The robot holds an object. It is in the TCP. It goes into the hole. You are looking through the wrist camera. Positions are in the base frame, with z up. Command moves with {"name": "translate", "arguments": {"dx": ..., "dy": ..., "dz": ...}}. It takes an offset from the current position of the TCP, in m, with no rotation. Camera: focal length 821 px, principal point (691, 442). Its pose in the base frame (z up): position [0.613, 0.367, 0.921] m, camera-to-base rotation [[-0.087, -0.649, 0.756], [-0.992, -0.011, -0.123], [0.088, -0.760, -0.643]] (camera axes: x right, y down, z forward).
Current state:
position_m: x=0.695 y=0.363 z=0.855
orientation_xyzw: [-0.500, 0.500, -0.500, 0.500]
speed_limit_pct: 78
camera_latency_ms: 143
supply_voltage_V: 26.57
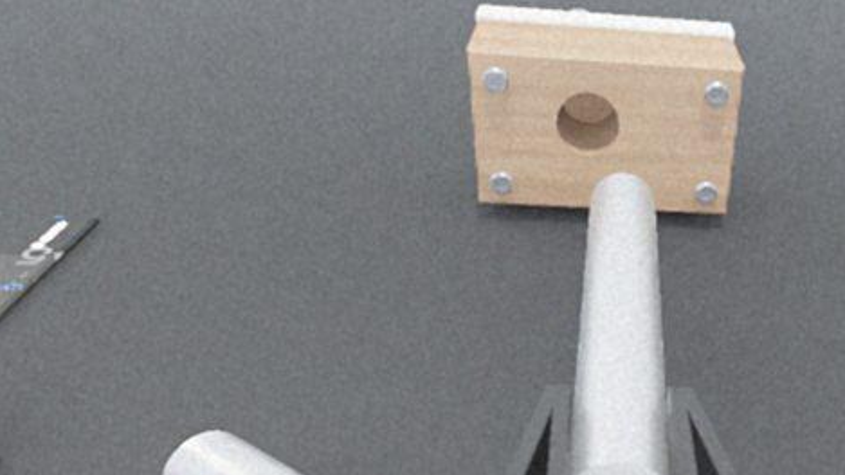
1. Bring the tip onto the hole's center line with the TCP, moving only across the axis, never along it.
{"name": "translate", "arguments": {"dx": 0.000, "dy": 0.007, "dz": 0.003}}

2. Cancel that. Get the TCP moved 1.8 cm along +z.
{"name": "translate", "arguments": {"dx": 0.000, "dy": 0.000, "dz": 0.018}}
